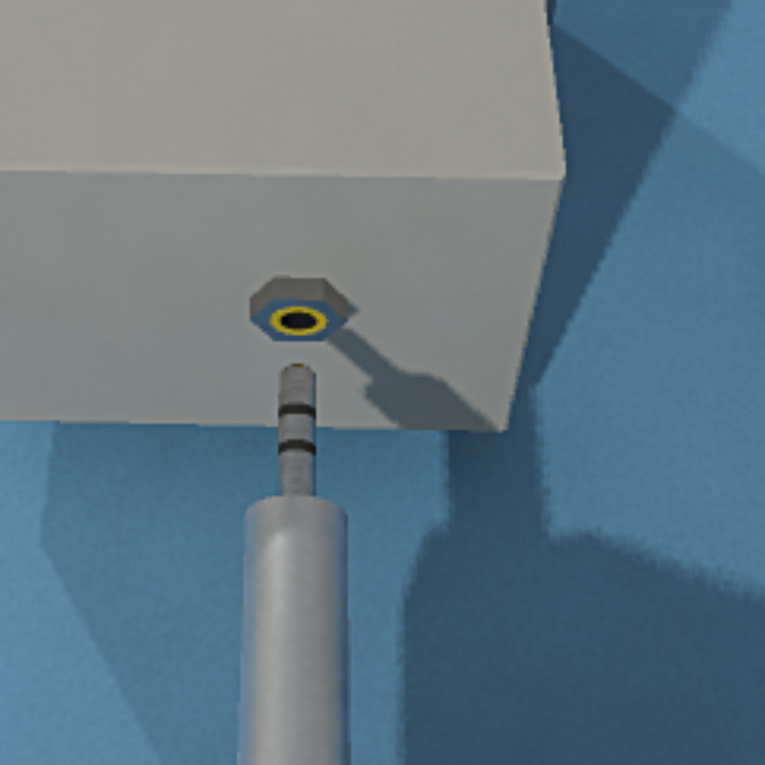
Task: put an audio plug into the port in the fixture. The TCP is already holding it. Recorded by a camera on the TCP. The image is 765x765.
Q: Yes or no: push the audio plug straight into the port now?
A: Yes. It's lined up and straight, so guide it straight in.
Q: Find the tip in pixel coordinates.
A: (297, 369)
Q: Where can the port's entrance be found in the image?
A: (298, 320)
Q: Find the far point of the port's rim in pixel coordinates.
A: (298, 330)
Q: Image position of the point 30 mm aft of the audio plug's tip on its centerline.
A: (294, 710)
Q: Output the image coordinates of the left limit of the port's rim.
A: (279, 320)
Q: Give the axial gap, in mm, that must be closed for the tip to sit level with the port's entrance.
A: 5.0 mm
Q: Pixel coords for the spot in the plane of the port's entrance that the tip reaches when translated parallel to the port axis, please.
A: (298, 321)
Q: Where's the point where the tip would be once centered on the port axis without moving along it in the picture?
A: (297, 369)
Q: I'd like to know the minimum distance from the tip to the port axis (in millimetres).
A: 0.1 mm
